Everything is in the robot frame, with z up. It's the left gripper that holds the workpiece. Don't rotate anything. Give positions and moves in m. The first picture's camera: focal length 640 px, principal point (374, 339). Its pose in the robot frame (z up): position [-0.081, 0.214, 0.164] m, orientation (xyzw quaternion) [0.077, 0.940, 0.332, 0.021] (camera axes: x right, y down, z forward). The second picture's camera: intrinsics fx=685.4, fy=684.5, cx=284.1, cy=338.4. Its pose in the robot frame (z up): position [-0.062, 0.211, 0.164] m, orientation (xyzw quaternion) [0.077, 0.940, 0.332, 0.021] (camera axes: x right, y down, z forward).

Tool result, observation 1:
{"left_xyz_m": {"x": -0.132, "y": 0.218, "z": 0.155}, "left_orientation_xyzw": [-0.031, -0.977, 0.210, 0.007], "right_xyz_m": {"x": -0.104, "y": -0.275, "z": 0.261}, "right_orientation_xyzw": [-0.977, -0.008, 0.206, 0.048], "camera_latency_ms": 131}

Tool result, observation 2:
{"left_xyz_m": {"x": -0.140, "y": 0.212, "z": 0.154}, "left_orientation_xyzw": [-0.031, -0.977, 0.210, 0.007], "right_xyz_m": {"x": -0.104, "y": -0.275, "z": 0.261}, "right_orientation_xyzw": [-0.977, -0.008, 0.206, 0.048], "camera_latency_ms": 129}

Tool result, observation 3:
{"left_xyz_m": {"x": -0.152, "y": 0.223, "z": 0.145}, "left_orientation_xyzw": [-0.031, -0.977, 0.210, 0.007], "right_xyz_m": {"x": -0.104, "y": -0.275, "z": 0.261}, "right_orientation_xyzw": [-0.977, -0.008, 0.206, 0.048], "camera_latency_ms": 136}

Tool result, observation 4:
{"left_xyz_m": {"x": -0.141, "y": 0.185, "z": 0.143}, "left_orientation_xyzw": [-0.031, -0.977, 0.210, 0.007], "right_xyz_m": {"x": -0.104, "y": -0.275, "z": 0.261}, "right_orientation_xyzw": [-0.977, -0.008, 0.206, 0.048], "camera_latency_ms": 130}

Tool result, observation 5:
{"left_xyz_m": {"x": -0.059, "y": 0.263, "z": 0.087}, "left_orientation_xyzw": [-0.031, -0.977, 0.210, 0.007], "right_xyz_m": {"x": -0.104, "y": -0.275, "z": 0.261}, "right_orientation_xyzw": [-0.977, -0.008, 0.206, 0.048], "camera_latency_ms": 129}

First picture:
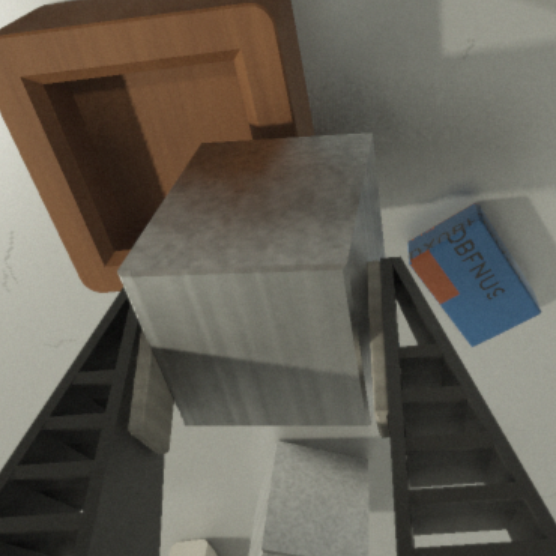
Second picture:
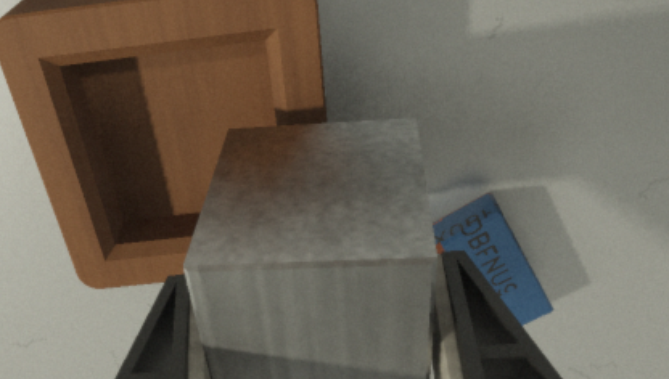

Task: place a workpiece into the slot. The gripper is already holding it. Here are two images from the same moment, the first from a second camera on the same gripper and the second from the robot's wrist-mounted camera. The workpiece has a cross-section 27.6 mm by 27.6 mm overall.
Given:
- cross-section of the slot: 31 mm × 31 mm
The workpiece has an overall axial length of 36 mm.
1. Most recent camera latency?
129 ms
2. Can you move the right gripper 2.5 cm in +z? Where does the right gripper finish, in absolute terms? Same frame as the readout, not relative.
{"x": -0.104, "y": -0.275, "z": 0.286}
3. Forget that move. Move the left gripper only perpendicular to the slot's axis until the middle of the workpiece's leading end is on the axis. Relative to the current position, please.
{"x": 0.022, "y": -0.010, "z": 0.000}
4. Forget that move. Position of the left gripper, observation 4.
{"x": -0.141, "y": 0.185, "z": 0.143}
